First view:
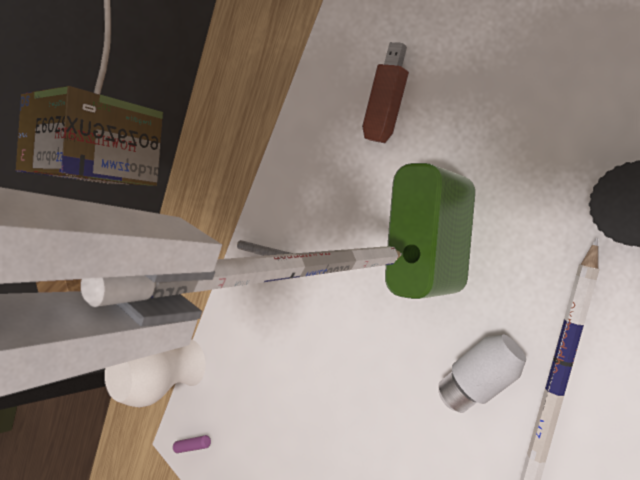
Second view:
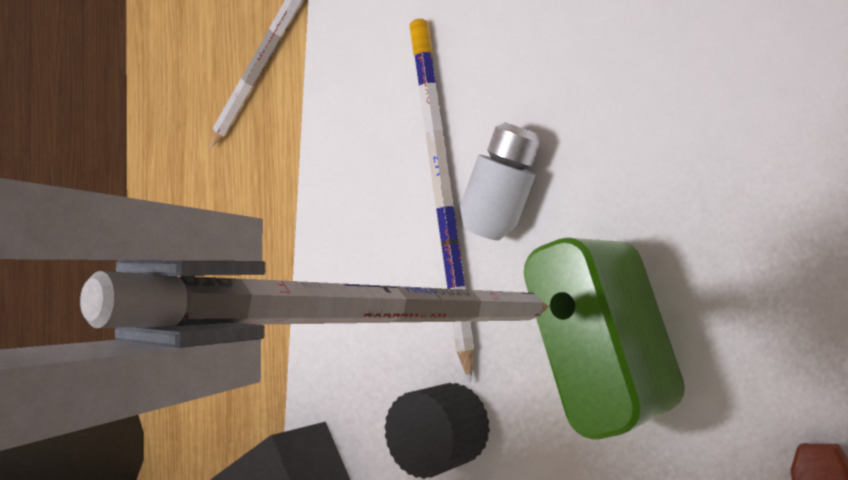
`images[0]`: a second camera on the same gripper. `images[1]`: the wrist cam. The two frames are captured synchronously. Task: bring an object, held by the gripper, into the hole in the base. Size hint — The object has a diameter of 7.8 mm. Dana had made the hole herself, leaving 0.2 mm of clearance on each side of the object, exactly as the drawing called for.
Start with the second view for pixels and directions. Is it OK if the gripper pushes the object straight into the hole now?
Not yet. Swing the object's tail end 3 degrees toward the bottom of the picture, pivoting on its leading end. Then slide it straight in.
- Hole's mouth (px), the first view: (411, 253)
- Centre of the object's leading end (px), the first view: (400, 253)
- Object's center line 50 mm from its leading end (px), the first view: (331, 261)
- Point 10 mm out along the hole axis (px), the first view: (400, 253)
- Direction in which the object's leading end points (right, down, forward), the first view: [0.59, -0.03, 0.81]
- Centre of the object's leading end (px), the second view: (547, 306)
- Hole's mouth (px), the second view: (562, 305)
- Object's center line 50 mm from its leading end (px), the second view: (446, 305)
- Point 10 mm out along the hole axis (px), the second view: (547, 307)
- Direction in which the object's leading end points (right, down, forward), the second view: [0.60, 0.08, 0.80]
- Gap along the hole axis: 10 mm
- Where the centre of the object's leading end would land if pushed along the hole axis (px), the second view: (562, 305)
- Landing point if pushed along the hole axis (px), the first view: (411, 254)
